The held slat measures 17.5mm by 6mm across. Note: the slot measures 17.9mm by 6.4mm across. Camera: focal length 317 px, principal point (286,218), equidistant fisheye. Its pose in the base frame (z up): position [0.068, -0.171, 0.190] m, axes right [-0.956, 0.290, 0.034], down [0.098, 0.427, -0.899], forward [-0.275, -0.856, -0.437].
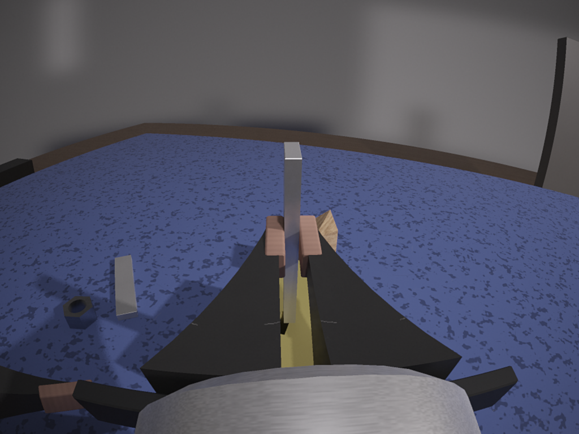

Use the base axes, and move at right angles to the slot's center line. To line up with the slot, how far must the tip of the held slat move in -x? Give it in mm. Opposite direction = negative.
-3.3

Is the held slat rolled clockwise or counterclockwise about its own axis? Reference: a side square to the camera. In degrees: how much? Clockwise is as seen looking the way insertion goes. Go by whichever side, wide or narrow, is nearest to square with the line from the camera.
Counterclockwise, 3 degrees

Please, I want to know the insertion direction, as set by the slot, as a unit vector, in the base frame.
[0.00, 0.00, -1.00]

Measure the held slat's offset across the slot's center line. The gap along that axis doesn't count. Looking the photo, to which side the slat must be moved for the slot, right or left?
Left

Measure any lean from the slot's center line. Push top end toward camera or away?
away

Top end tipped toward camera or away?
toward

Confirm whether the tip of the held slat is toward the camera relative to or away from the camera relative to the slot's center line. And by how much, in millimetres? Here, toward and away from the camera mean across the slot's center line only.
Away, 1.8 mm

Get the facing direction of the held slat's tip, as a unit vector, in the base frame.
[-0.06, -0.12, -0.99]

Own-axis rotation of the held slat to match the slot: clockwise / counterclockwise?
Clockwise

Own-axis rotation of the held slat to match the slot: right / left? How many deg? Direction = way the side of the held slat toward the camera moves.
Left, 17 degrees

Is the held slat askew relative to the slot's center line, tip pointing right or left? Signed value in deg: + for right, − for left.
+1

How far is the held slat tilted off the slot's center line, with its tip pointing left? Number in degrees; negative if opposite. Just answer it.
-1

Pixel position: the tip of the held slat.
(289,310)

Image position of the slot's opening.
(283,322)

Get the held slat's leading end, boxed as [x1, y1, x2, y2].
[283, 298, 295, 323]

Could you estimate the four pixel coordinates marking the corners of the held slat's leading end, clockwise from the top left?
(283,298), (293,298), (295,323), (283,323)

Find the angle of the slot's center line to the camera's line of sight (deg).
45 degrees

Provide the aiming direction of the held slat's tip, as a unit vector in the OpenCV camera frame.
[-0.01, 0.84, 0.55]

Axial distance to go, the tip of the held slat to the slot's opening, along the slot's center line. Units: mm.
7.7 mm

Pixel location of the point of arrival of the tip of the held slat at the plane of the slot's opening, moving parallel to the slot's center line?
(288,320)
